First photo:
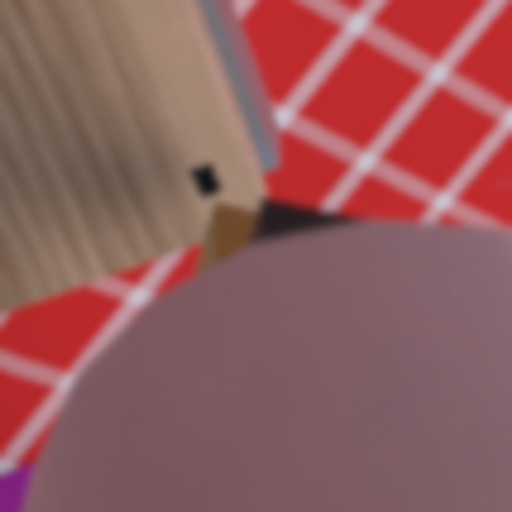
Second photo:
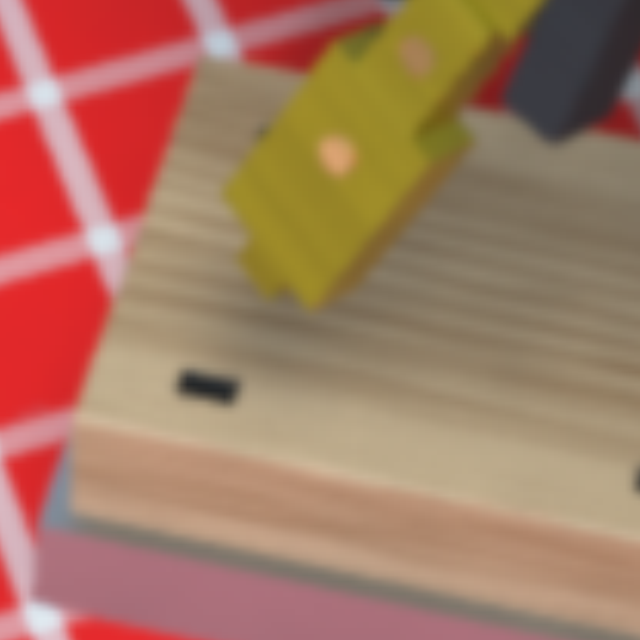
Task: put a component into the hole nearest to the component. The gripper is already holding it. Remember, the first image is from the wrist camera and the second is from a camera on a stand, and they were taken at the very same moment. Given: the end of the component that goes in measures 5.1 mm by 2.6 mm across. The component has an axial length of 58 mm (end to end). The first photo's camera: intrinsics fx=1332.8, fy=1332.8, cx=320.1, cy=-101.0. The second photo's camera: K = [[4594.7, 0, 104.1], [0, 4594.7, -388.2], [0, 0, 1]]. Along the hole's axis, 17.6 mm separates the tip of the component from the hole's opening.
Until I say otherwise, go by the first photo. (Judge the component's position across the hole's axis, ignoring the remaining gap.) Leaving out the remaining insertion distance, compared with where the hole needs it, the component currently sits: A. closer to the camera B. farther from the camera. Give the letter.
A
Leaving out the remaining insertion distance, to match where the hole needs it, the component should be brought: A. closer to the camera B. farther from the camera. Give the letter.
B
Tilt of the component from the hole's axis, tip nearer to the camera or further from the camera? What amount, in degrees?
Hard to tell from this view: probably between 8.0° further and 36.0° further. I'd look again from closer, or from another side.
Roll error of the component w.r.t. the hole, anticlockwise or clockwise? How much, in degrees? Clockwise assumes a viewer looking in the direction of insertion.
Hard to tell from this view: probably between 42.0° clockwise and 11.0° clockwise. I'd look again from closer, or from another side.
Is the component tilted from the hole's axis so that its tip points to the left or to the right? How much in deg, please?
Can't tell exactly from this view: probably between 12.0° left and 20.0° right. I'd look again from closer, or from another side.
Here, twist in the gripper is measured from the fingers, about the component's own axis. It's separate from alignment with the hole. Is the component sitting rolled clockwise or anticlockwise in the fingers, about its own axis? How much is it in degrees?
Unclear from this view: somewhere between 10.0° clockwise and 21.0° anticlockwise. A closer look or another angle would help.
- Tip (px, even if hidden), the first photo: (223, 242)
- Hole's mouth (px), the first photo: (206, 180)
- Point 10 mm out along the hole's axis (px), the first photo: (215, 229)
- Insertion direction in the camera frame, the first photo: [-0.20, -0.47, 0.86]
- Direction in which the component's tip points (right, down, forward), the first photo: [-0.09, -0.10, 0.99]
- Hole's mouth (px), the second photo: (207, 387)
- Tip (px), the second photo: (260, 275)
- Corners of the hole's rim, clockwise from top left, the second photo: (183, 369), (240, 381), (233, 405), (175, 392)
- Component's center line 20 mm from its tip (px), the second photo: (359, 149)
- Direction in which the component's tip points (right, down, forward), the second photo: [-0.41, 0.64, 0.65]
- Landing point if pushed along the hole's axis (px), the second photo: (251, 408)
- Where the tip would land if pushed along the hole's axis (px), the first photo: (205, 154)
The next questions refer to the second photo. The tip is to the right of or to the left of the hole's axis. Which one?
Right
